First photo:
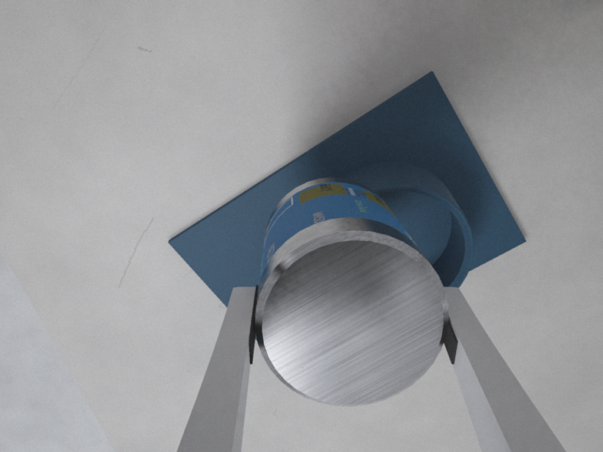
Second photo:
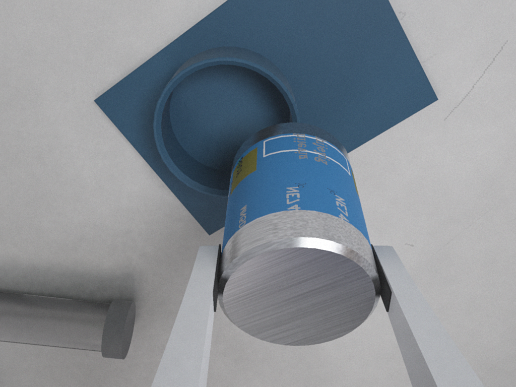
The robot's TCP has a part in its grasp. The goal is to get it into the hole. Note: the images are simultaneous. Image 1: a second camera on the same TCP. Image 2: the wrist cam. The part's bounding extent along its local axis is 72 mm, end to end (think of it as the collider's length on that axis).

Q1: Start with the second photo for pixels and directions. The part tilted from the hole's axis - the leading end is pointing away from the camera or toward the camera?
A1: Toward

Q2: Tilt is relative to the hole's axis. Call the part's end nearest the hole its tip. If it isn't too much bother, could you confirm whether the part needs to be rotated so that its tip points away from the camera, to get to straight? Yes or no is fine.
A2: Yes

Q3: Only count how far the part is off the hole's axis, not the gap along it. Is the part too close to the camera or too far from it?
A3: Too far

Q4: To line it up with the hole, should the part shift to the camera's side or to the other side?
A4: the camera's side

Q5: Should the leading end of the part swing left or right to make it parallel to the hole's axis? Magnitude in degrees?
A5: Left, 2°

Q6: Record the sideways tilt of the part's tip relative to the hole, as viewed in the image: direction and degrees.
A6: Right, 2°
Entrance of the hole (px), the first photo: (395,257)
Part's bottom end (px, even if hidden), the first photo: (330,241)
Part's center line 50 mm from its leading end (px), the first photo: (344,292)
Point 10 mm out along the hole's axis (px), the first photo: (399,270)
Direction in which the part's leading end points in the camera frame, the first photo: [-0.03, -0.29, 0.96]
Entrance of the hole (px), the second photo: (227,133)
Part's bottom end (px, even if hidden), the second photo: (290,172)
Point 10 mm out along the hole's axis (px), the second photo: (225,140)
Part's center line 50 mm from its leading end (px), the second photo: (295,252)
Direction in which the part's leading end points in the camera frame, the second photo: [0.03, -0.61, 0.79]
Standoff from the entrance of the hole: 11.7 mm
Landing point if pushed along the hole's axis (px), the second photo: (289,162)
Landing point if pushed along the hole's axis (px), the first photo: (329,228)
